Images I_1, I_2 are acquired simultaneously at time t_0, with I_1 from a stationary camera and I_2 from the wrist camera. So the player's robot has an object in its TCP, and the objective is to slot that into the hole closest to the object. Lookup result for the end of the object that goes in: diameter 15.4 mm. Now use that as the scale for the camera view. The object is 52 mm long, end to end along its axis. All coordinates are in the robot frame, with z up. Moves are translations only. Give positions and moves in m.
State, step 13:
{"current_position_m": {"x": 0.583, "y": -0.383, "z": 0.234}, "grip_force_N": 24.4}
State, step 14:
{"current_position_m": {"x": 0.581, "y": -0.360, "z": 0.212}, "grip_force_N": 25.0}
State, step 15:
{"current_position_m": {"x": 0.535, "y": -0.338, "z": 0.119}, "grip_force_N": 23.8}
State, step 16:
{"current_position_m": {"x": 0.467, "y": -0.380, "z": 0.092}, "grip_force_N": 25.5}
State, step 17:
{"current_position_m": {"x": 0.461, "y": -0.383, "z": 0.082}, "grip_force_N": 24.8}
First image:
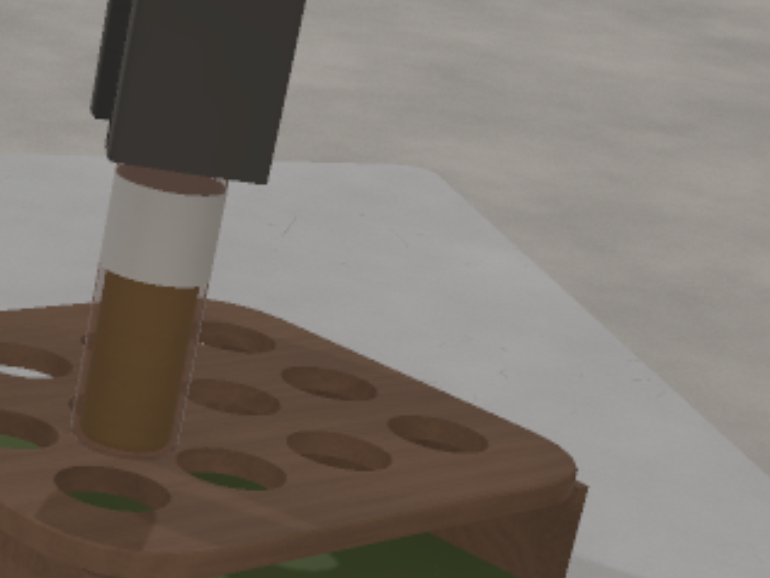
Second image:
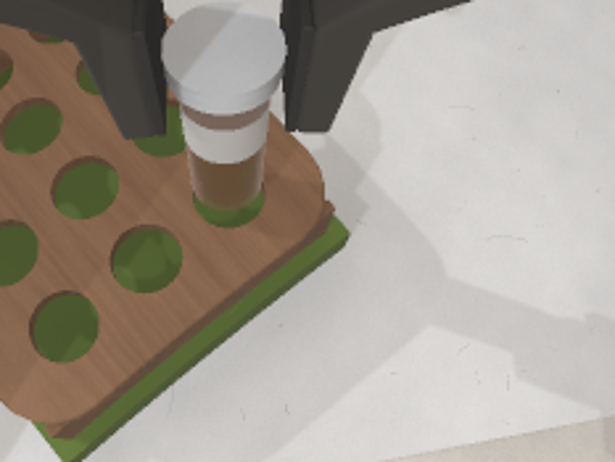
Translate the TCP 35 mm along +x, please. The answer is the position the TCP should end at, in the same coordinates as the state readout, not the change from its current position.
{"x": 0.496, "y": -0.383, "z": 0.082}
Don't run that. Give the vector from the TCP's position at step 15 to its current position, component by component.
{"x": -0.074, "y": -0.045, "z": -0.037}
